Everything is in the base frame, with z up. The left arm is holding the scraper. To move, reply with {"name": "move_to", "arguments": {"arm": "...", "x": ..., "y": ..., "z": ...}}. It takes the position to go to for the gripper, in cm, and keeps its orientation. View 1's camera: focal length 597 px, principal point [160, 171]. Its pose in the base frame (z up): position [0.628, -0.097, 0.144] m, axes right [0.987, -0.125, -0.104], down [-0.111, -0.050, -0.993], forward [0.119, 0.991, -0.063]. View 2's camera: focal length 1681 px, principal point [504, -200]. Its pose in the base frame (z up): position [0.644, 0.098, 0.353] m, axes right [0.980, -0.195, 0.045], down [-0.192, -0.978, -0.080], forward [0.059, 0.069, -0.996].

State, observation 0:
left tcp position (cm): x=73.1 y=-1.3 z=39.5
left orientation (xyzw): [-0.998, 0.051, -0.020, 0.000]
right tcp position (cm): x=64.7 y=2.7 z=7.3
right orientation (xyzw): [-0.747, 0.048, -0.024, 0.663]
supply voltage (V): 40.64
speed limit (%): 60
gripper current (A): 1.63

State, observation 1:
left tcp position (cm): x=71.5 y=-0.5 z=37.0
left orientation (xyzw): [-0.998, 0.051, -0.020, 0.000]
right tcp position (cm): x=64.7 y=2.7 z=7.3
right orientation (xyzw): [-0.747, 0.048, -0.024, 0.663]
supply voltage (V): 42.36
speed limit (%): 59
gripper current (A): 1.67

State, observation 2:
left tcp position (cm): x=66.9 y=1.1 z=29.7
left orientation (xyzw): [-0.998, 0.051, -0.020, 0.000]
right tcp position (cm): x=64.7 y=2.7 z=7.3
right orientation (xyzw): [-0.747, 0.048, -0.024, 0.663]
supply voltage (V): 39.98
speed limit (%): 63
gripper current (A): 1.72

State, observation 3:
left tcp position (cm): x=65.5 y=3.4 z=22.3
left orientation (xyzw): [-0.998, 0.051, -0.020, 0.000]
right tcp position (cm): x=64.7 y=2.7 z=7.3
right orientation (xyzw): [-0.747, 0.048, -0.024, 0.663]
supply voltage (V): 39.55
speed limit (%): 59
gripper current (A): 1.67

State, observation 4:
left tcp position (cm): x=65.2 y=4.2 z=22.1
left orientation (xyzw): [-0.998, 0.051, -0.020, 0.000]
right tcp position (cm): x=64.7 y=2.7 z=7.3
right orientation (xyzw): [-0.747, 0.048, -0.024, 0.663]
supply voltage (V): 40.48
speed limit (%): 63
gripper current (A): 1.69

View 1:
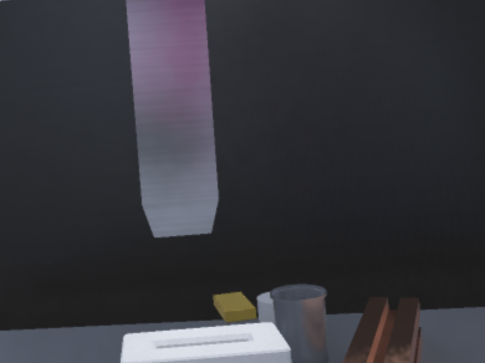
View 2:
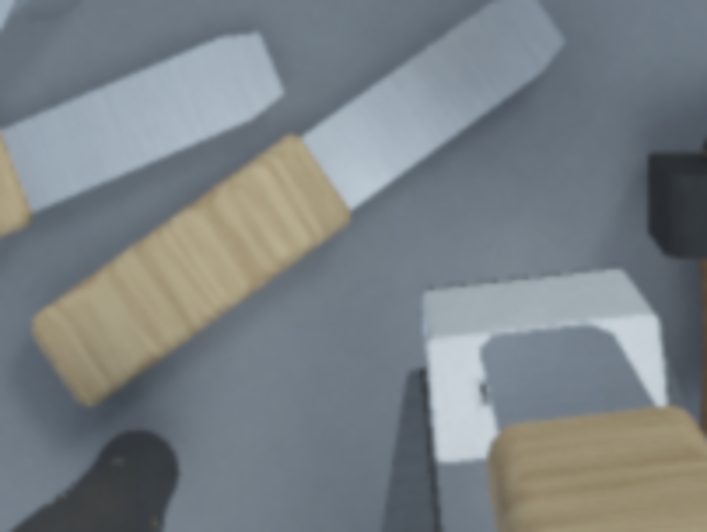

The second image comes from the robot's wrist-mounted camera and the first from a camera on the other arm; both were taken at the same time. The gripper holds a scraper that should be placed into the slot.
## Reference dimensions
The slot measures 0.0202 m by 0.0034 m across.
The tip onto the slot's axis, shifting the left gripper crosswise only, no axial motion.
{"name": "move_to", "arguments": {"arm": "left", "x": 65.2, "y": 2.8, "z": 22.1}}
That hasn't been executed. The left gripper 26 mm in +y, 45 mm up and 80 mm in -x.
{"name": "move_to", "arguments": {"arm": "left", "x": 57.2, "y": 6.8, "z": 26.6}}
